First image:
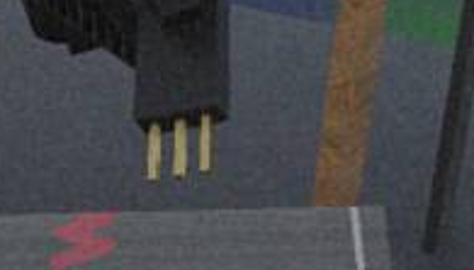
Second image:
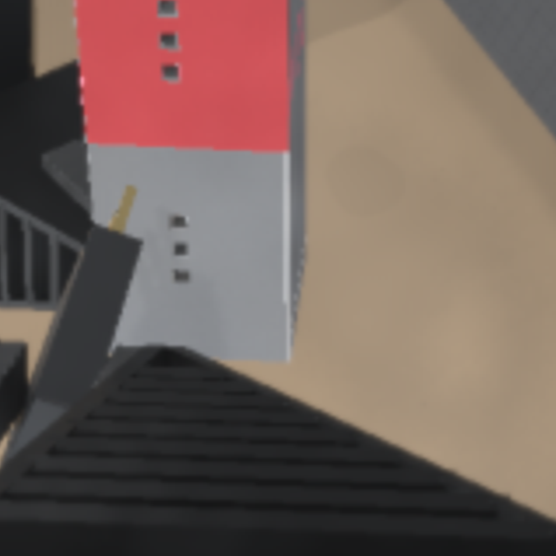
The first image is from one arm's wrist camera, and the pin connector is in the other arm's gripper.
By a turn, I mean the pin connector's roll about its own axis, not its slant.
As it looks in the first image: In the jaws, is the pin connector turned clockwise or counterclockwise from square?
counterclockwise
